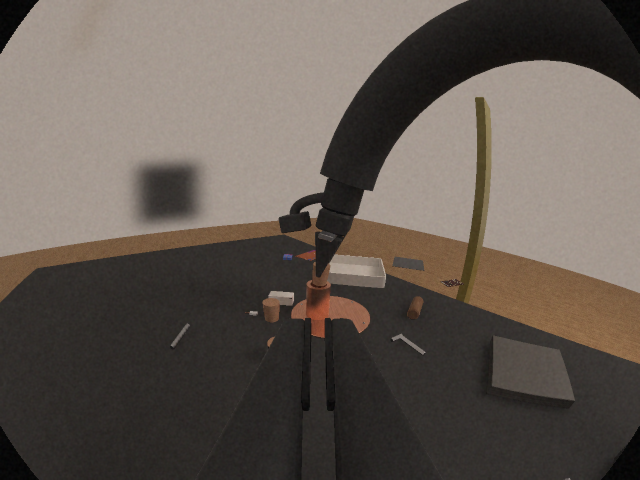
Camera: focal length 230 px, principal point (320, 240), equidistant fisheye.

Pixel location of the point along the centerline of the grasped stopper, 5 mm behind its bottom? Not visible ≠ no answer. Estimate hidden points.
(319, 279)
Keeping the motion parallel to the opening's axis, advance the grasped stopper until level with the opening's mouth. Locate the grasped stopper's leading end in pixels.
(319, 283)
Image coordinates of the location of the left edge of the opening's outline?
(310, 283)
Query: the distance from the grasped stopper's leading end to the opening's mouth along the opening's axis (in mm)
1.2 mm
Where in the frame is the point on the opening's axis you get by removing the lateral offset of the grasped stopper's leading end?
(318, 283)
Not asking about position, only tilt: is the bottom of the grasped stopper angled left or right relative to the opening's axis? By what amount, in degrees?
left, 5°
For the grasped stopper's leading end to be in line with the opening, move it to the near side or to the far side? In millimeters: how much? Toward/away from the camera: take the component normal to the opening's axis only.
Can't tell exactly from this view: somewhere between 15.0 mm to the near side and 0.0 mm. I'd look again from closer, or from another side.
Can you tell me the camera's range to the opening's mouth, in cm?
33.9 cm
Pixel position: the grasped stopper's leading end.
(319, 282)
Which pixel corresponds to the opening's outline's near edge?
(318, 287)
